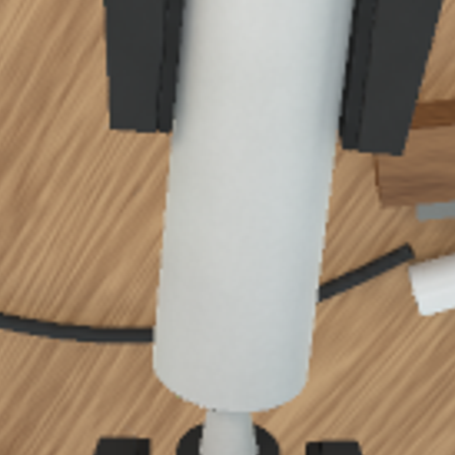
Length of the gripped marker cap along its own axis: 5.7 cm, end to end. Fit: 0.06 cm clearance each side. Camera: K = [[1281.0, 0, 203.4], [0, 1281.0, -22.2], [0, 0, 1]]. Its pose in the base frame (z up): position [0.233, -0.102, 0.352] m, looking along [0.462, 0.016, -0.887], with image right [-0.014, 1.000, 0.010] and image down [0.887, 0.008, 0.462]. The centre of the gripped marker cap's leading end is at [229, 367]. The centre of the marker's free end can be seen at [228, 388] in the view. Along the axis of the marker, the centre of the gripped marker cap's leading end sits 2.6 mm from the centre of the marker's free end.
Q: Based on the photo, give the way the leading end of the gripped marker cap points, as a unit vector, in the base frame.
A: [0.97, -0.08, 0.21]

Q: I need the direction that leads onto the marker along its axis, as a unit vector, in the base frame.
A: [0.98, 0.01, 0.21]

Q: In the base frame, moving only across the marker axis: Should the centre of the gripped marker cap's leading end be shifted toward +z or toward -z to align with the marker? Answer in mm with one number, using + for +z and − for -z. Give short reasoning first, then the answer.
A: Move to the right ≈ 0.0 mm, along [-0.02, 1.00, 0.03]
Move away from the viewer ≈ 0.0 mm, along [0.21, 0.04, -0.98]
z: 0.0 × 0.03 + 0.0 × -0.98 = 0.0 mm
Final answer: 0.0

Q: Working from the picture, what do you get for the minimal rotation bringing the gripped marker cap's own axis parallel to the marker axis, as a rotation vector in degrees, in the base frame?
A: [-1, 0, 5]

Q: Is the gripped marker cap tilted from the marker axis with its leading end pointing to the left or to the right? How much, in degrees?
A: Left, 5 deg

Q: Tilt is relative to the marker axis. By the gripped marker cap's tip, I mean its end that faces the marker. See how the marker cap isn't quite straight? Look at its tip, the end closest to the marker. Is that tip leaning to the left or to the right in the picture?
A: Left

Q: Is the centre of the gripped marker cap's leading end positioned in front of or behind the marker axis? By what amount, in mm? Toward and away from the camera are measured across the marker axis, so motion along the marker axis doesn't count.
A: 0.0 mm

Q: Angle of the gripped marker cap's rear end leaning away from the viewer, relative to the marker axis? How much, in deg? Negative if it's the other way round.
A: 0
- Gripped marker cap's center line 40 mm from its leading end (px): [265, 28]
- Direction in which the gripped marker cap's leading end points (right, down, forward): [-0.09, 0.96, 0.26]
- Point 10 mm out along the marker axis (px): [229, 309]
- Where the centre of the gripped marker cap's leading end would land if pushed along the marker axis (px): [229, 388]
